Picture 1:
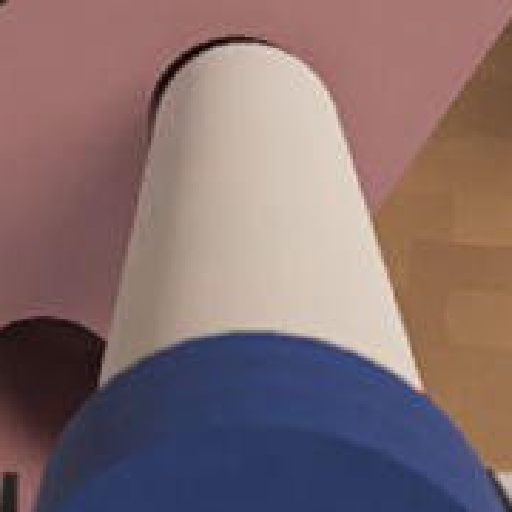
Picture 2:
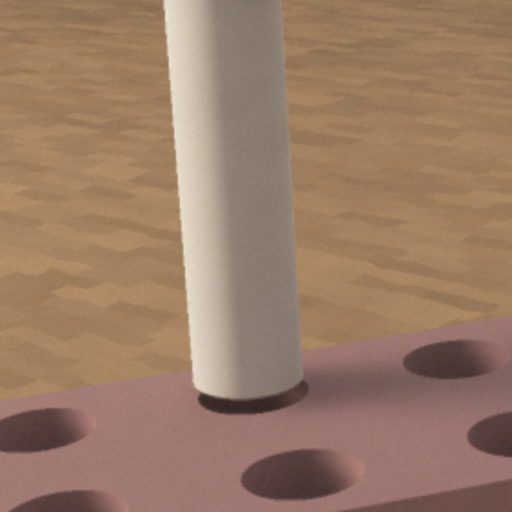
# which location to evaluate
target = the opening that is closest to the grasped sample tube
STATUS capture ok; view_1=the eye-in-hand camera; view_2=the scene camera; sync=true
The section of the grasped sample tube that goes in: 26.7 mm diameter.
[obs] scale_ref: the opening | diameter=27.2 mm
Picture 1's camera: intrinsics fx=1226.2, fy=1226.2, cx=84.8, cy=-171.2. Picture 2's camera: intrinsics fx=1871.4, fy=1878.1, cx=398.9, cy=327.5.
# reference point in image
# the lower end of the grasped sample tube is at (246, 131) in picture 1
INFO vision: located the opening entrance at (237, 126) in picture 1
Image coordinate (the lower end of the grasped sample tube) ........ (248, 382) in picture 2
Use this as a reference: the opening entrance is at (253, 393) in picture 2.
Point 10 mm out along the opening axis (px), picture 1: (238, 143)
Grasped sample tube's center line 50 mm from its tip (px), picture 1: (252, 265)
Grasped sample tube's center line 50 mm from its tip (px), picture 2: (235, 182)
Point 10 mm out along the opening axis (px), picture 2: (249, 355)
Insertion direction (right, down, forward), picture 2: [0.07, 0.94, 0.34]
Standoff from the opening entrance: 2.6 mm
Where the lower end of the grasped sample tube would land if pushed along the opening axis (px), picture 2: (249, 392)
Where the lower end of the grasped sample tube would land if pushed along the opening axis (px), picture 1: (246, 126)
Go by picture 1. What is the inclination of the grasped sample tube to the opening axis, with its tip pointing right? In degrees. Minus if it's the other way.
0.6
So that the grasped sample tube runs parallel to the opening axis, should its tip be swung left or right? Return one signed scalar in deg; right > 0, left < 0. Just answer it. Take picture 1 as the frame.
-0.6
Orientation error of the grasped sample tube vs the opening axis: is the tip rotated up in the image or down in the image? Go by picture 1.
Up
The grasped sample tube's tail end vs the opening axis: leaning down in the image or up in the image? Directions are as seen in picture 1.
Down
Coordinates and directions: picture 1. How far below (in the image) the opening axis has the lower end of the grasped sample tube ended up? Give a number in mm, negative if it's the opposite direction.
0.1
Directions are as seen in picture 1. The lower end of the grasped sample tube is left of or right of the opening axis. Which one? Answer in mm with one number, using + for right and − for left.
1.3
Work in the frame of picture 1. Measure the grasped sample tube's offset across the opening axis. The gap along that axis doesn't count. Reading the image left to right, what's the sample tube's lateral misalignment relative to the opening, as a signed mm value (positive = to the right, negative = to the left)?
+1.3 mm
